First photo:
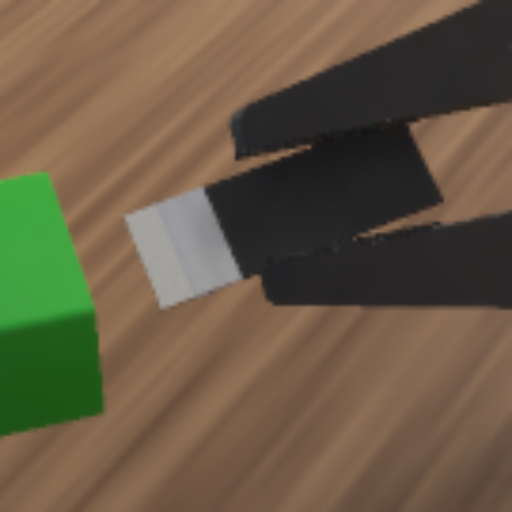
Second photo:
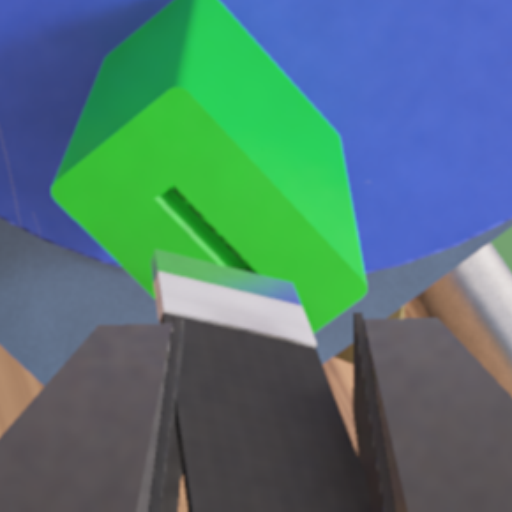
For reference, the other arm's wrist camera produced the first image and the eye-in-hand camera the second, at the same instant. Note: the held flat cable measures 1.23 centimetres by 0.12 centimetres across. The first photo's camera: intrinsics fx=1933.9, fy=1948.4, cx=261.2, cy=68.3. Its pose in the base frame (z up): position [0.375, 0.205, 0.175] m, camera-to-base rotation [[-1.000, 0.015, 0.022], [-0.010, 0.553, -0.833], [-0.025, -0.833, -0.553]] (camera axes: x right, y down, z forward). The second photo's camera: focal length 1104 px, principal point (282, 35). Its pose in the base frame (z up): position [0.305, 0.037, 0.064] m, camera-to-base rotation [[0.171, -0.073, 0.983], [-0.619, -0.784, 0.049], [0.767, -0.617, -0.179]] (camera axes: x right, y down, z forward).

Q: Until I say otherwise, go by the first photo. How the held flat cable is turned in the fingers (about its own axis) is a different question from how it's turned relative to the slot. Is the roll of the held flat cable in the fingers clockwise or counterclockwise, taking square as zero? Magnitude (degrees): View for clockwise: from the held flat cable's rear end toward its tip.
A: 21 deg clockwise

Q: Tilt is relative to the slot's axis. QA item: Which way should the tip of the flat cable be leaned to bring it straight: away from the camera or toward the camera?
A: The tip should be leaned 2° toward the camera.

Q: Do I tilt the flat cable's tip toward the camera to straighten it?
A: Yes.
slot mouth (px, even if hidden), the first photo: (75, 289)
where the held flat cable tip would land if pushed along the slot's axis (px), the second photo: (225, 227)
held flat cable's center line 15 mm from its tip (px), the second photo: (249, 370)
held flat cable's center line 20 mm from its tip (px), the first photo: (299, 203)
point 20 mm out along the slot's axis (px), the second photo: (201, 370)
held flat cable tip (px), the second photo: (222, 272)
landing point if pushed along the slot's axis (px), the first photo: (74, 278)

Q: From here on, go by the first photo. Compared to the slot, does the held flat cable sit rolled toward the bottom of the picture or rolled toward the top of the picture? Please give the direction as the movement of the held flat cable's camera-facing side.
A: down

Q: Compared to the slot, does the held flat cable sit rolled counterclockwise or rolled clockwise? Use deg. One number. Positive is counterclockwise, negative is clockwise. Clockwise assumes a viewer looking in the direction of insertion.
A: 30
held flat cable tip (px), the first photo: (142, 263)
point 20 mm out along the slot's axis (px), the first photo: (239, 254)

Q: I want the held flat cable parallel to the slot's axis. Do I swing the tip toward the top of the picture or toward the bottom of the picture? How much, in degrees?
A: 9 deg up

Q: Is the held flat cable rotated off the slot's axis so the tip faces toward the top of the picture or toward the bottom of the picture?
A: down
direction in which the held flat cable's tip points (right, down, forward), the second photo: [-0.18, -0.26, 0.95]

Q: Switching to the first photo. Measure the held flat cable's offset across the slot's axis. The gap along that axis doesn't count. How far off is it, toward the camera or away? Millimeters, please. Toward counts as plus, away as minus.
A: +1 mm
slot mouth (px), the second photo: (211, 241)

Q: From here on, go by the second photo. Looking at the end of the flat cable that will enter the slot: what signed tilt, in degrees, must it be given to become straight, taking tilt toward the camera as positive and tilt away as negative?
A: 3°

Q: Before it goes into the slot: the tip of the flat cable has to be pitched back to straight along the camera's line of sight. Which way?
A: Toward the lens

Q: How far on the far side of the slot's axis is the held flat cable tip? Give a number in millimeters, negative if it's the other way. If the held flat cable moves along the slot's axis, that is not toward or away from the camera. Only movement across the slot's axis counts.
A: -2

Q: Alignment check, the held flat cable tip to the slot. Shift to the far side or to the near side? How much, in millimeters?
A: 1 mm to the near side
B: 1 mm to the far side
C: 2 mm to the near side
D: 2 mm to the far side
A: D
